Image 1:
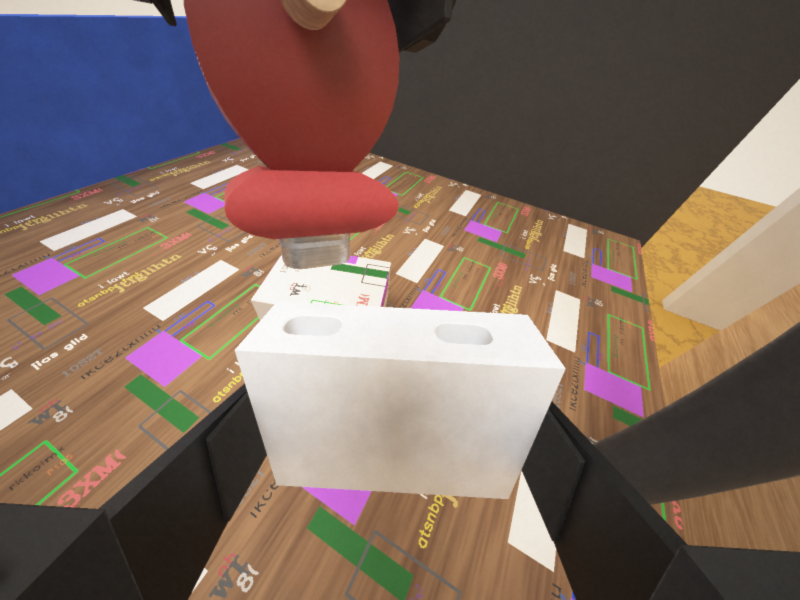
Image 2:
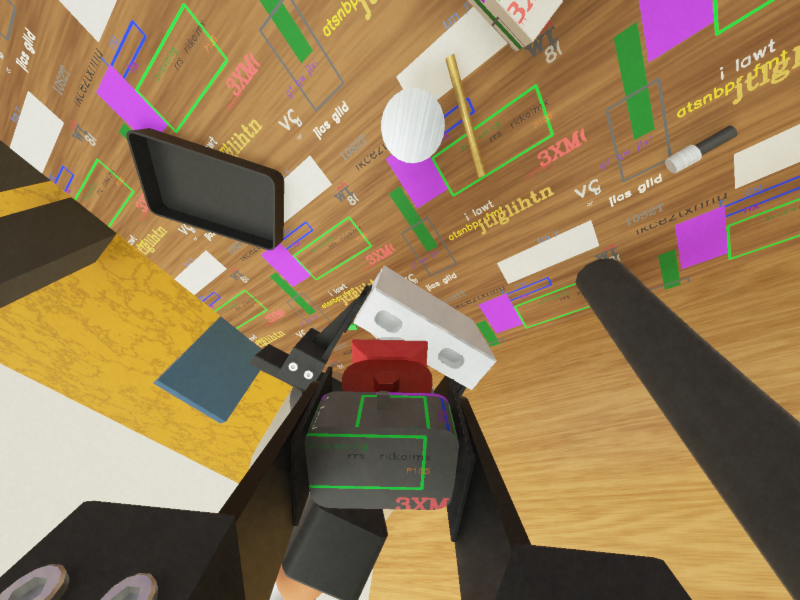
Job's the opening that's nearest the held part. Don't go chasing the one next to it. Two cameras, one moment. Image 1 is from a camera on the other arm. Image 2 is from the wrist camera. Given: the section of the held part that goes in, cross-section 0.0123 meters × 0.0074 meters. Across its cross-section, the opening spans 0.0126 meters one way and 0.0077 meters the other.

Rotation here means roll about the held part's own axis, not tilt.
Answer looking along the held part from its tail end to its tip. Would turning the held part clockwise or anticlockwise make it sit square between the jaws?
Clockwise
